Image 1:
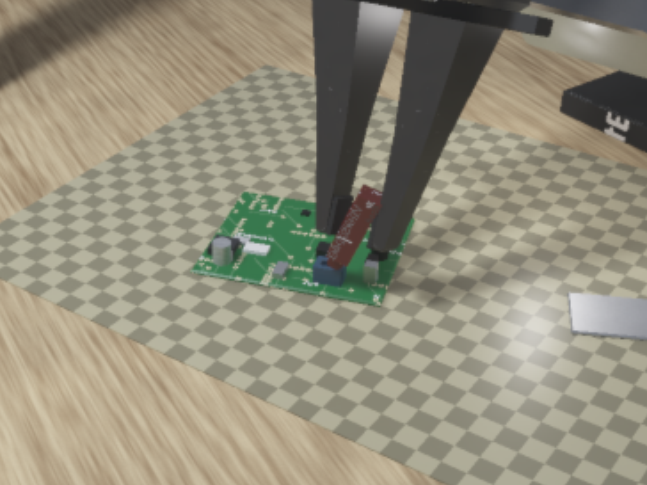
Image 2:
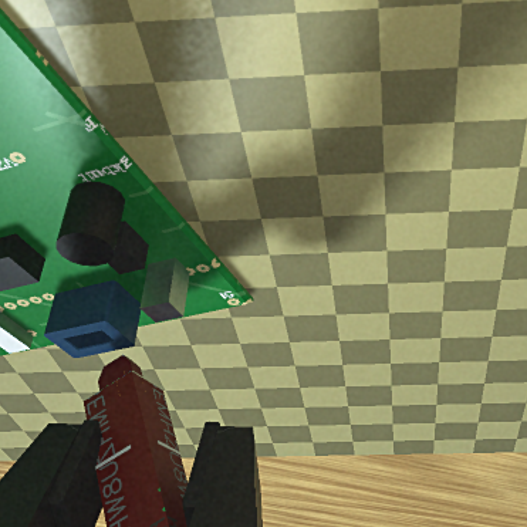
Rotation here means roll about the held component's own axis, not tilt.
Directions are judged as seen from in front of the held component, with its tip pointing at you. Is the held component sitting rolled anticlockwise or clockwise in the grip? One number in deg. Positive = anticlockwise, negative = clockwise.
-22

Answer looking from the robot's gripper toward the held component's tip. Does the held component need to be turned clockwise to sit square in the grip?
yes

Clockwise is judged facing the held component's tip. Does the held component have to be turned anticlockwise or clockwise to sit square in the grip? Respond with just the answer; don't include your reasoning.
anticlockwise
